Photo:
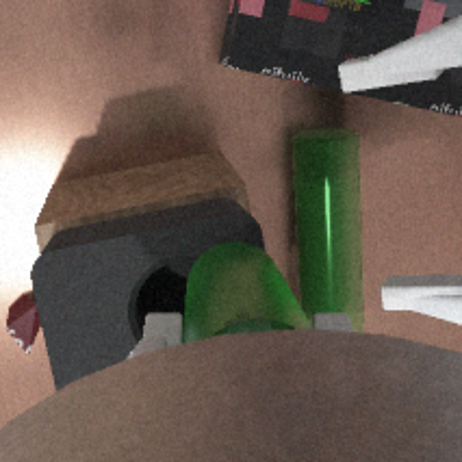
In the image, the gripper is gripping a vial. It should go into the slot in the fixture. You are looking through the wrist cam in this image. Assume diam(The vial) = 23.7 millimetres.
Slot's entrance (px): (184, 311)
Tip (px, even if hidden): (234, 288)
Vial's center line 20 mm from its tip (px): (239, 307)
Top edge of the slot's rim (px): (184, 263)
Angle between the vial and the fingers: 16°
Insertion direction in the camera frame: [-0.08, -0.11, 0.99]
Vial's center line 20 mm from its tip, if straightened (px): (245, 309)
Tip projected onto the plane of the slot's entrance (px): (233, 286)

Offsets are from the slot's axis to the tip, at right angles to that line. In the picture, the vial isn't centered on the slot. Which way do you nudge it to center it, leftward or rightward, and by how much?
Leftward, 12 mm

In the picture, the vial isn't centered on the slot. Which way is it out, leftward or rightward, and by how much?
Rightward, 12 mm

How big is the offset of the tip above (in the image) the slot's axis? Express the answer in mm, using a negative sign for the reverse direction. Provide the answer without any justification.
6

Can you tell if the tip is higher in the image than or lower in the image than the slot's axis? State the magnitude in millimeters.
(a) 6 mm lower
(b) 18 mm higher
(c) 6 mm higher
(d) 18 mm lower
c
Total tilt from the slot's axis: 4°
